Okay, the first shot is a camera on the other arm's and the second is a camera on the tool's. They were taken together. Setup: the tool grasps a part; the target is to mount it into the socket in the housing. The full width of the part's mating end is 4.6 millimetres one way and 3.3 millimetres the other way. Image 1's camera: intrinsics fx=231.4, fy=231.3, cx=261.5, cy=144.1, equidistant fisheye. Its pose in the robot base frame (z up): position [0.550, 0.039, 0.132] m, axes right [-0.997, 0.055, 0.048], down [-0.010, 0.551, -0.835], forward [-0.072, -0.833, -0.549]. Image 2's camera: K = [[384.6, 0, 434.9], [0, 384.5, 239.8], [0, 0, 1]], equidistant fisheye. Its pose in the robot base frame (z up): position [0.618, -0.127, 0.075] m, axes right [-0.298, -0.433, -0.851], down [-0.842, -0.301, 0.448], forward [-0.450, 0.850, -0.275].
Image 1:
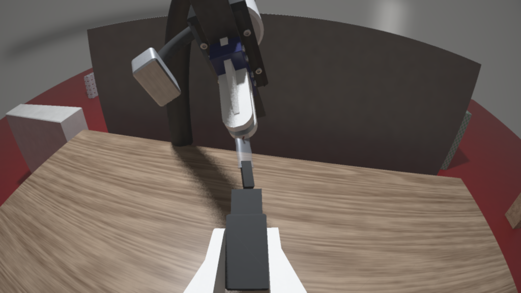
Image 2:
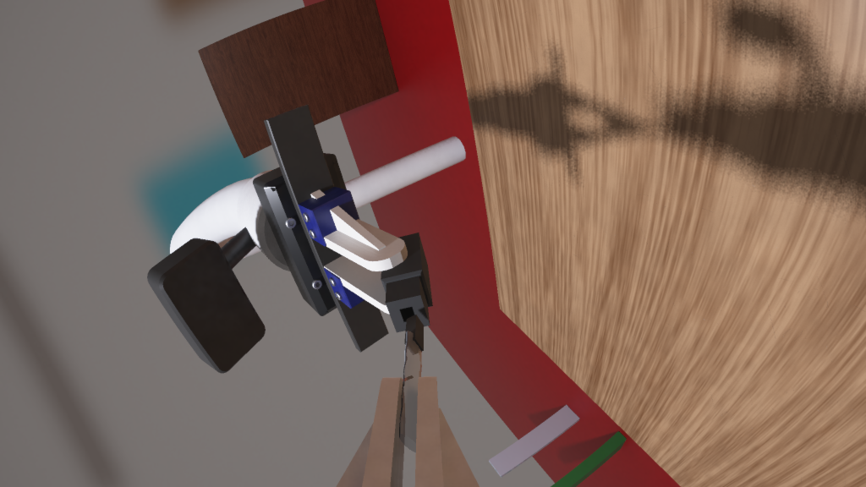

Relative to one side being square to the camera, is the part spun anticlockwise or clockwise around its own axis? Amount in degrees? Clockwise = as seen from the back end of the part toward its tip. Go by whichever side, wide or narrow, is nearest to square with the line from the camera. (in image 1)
Hard to tell from this view: somewhere between 0° and 45° anticlockwise. A closer look or another angle would help.
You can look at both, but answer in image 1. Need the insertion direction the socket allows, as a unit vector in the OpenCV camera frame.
[0.03, 0.83, -0.56]
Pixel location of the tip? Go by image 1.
(248, 187)
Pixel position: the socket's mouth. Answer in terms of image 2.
(408, 314)
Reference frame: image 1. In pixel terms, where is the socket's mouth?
(247, 194)
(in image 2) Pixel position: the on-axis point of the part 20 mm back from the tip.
(413, 363)
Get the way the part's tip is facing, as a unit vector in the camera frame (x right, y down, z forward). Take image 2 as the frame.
[-0.02, -0.35, 0.94]
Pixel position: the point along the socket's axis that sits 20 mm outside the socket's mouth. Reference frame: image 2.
(409, 359)
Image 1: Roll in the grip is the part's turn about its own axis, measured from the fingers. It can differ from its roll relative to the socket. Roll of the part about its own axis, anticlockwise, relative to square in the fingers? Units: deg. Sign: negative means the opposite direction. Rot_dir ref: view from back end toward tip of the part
27
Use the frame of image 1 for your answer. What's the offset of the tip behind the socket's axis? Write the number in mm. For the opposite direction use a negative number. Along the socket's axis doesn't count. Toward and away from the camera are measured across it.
2
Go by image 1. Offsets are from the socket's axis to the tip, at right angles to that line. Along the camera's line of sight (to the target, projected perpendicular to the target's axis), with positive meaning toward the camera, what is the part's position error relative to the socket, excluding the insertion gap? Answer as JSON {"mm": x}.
{"mm": -2}
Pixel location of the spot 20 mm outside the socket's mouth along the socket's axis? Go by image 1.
(247, 154)
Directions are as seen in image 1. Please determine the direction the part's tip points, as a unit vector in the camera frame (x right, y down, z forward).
[0.15, 0.83, -0.53]
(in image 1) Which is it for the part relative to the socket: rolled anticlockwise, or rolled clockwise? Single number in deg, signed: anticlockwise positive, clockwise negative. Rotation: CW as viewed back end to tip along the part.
16
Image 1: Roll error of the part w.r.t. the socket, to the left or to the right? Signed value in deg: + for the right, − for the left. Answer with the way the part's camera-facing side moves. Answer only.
16
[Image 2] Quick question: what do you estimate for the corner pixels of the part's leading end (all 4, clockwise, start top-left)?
(406, 318), (416, 313), (423, 325), (414, 329)
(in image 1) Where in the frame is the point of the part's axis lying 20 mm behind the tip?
(243, 149)
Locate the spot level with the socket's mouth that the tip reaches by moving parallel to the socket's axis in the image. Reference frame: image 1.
(248, 195)
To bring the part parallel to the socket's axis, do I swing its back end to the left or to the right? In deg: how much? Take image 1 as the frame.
7° right
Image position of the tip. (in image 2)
(415, 321)
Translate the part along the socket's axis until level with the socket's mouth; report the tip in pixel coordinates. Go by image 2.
(414, 314)
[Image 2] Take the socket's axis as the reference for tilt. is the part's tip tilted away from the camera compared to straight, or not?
yes
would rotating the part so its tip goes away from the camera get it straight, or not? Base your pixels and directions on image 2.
no
